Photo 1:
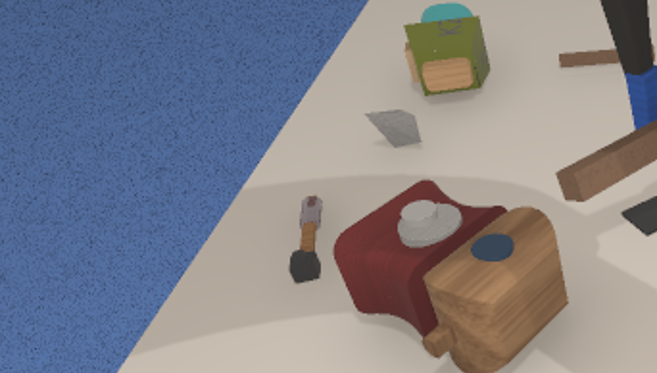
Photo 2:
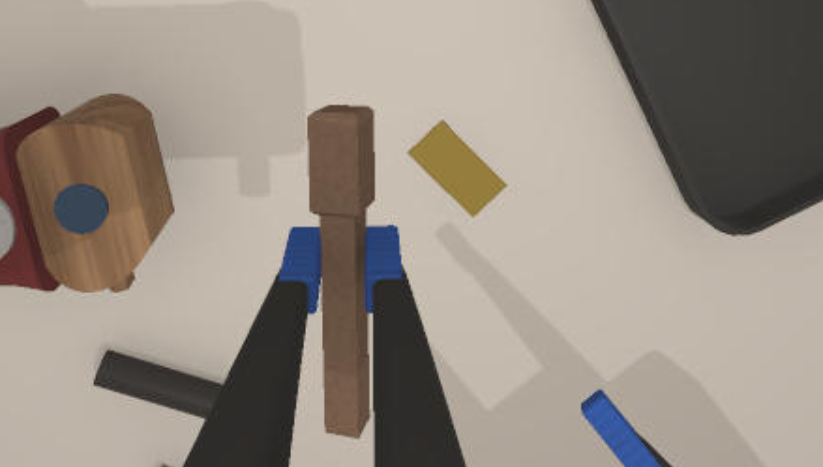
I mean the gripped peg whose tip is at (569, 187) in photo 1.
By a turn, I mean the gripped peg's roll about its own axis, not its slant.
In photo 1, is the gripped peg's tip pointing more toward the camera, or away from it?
toward
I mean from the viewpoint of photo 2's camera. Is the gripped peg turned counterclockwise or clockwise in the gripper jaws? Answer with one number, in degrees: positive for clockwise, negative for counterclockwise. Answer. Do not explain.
+18
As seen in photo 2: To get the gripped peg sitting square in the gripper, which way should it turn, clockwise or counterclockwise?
counterclockwise
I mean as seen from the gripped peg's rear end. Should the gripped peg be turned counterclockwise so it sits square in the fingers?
yes
